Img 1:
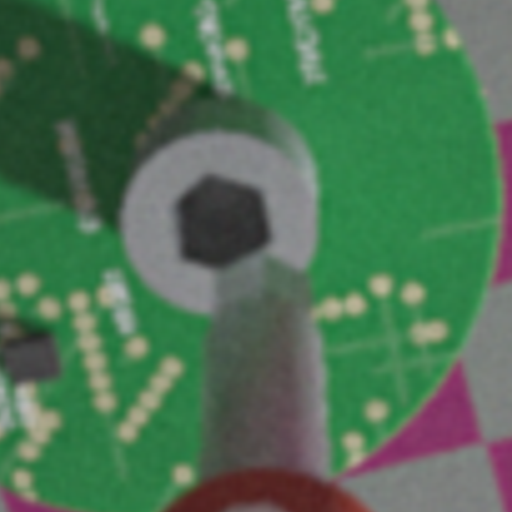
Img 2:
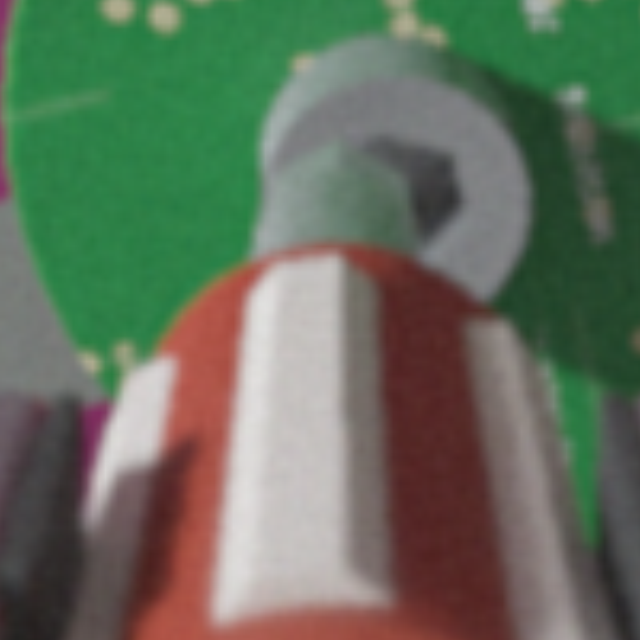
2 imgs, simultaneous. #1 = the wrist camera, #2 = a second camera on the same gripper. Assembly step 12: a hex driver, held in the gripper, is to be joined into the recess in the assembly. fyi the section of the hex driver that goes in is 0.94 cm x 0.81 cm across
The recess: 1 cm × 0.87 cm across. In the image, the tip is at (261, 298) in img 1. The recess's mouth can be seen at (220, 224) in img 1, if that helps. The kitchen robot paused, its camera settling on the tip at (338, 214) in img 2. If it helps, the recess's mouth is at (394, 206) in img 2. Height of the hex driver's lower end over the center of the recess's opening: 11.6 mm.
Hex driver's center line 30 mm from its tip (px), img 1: (264, 462)
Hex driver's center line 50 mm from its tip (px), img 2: (339, 454)
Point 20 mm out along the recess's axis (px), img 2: (404, 301)
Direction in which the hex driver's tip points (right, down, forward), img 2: [0.00, -0.28, 0.96]
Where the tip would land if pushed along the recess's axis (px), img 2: (336, 164)
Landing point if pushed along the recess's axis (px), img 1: (261, 254)

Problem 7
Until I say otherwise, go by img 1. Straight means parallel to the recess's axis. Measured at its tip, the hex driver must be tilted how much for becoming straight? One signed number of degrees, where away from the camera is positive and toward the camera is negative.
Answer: +3.9°

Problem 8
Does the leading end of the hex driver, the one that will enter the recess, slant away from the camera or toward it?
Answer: toward

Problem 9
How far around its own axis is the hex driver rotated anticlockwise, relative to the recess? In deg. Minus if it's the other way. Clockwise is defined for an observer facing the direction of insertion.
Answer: -13.1

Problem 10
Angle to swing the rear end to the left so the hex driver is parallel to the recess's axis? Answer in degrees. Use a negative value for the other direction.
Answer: 0.6

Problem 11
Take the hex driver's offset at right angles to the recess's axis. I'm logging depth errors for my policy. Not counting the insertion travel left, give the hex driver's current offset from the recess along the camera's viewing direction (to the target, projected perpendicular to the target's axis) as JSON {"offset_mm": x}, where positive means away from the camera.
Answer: {"offset_mm": 2.7}

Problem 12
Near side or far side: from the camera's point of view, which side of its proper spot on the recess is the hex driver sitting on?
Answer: Far side

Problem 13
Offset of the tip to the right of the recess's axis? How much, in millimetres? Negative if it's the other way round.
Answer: 3.8

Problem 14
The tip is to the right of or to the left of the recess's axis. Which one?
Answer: Right

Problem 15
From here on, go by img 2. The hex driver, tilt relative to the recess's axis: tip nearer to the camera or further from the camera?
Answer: Further
